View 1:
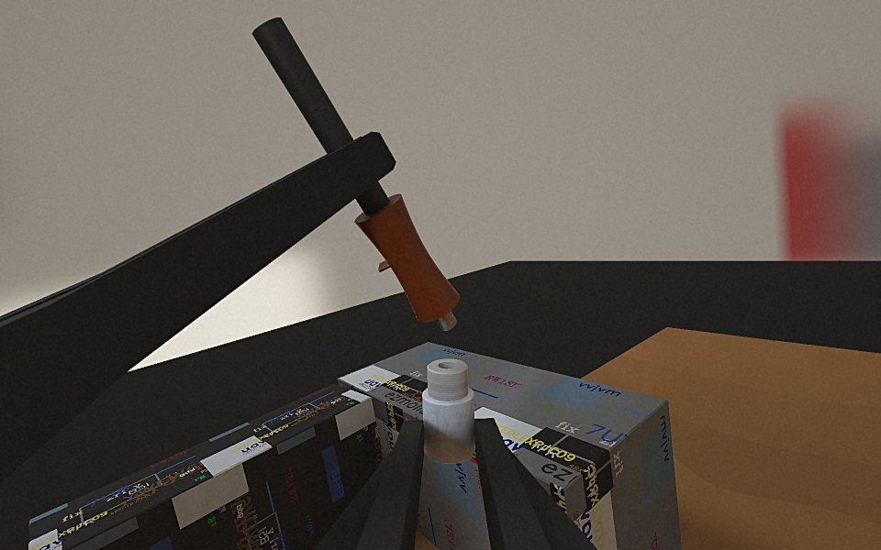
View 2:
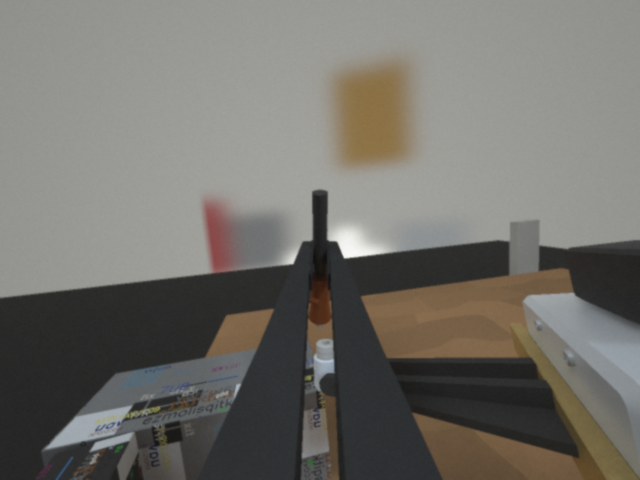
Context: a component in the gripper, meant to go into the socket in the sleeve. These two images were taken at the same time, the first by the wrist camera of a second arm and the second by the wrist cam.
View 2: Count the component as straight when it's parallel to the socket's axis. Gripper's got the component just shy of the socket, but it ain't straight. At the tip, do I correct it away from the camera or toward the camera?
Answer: Toward

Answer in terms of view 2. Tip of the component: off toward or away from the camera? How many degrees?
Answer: Away, 31°

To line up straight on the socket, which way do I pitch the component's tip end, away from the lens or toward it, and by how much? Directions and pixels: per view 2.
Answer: Toward the lens, 31°

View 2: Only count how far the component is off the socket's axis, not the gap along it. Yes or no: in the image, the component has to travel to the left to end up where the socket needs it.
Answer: No

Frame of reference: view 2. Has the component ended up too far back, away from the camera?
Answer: Yes

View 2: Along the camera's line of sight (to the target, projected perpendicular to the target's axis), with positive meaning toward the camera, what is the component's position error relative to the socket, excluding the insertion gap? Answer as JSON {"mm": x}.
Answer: {"mm": -2.6}
